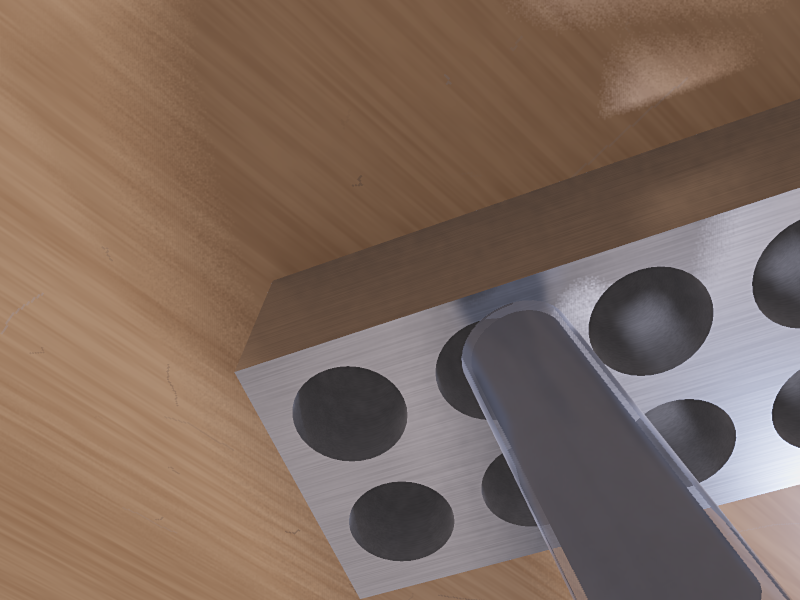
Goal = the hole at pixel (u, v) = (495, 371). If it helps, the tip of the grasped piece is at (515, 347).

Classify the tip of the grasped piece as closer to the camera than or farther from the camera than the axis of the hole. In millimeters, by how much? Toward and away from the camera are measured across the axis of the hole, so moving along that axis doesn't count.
12.4 mm closer
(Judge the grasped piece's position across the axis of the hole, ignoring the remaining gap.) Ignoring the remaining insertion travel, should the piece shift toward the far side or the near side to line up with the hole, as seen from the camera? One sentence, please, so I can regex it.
It should shift toward the far side.
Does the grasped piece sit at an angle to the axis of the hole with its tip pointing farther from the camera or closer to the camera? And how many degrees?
8° closer
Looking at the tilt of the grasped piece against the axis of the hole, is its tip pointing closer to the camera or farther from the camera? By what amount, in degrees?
8° closer
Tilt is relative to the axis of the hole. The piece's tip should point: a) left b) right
b
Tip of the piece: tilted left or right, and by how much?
Left by 10°
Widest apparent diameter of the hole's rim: 120 px
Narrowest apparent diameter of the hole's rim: 101 px
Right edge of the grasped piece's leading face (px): (564, 329)
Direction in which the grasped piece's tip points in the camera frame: [-0.20, -0.49, 0.85]
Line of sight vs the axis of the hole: 33°
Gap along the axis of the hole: 12.6 mm
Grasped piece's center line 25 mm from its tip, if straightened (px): (538, 419)
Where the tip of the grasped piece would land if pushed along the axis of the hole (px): (506, 319)
